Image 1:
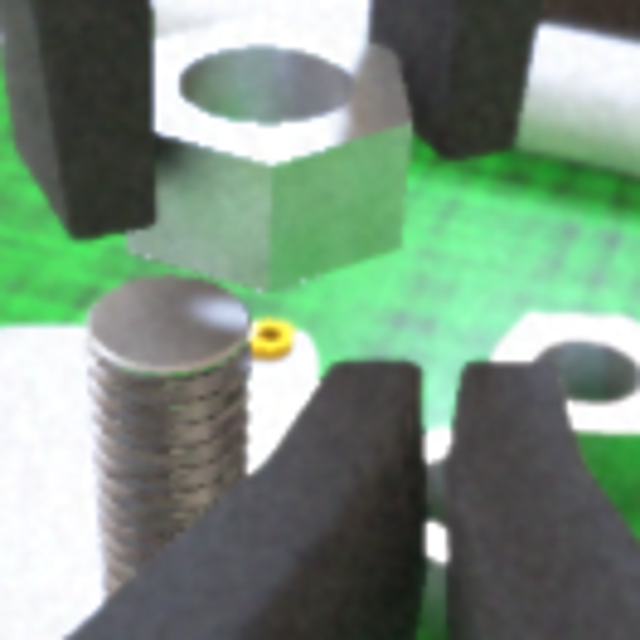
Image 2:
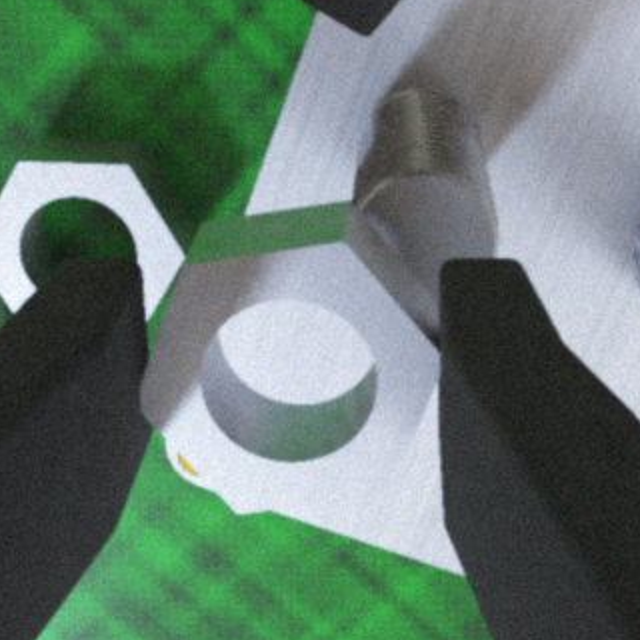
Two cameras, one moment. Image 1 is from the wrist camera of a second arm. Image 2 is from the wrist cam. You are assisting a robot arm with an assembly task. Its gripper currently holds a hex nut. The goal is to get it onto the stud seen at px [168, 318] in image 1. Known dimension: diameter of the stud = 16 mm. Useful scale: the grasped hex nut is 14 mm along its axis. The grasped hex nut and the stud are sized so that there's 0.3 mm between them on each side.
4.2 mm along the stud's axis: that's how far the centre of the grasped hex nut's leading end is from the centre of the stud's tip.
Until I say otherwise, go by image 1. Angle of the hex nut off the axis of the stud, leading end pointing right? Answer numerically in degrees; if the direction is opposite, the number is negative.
0

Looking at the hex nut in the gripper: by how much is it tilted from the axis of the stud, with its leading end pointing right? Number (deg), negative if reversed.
0

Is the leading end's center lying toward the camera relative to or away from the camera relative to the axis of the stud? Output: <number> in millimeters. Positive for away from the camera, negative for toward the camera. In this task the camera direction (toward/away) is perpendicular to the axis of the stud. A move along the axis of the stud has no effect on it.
+12.0

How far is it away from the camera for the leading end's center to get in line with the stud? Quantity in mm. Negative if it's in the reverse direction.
-12.0
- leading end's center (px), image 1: (261, 210)
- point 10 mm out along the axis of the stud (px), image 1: (166, 224)
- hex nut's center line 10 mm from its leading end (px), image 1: (264, 118)
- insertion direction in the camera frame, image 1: [-0.12, 0.76, 0.63]
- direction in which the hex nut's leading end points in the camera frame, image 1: [-0.12, 0.77, 0.63]
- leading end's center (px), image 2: (299, 330)
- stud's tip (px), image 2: (423, 244)
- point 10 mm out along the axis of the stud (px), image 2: (424, 276)
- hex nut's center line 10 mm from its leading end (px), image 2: (291, 368)
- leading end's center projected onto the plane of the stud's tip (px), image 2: (302, 315)
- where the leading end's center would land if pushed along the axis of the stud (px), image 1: (260, 247)

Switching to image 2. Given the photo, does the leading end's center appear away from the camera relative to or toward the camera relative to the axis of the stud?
away

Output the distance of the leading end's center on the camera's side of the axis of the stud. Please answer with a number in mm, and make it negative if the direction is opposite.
-8.9
